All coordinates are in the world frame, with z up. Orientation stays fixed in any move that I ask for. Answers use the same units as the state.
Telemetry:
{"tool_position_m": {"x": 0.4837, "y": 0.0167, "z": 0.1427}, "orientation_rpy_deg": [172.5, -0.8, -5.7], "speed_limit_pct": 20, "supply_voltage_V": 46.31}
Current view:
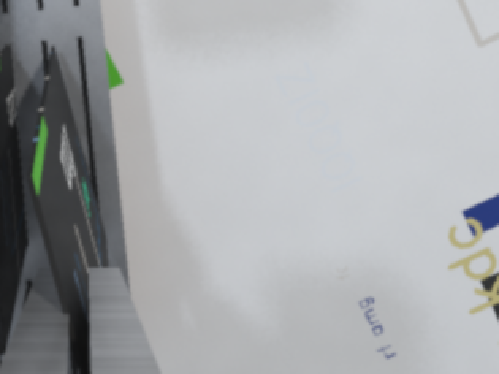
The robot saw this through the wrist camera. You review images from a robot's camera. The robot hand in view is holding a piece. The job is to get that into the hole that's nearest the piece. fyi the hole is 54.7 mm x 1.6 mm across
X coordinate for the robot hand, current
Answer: 0.4837
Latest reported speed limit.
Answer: 20%
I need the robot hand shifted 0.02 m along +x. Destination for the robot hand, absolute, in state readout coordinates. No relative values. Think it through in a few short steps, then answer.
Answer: Now at {"x": 0.4837, "y": 0.0167, "z": 0.1427}
Move by {"x": 0.0200, "y": 0.0000, "z": 0.0000}
x: 0.4837 + 0.0200 = 0.5037
y: 0.0167 + 0.0000 = 0.0167
z: 0.1427 + 0.0000 = 0.1427
Final answer: {"x": 0.5037, "y": 0.0167, "z": 0.1427}
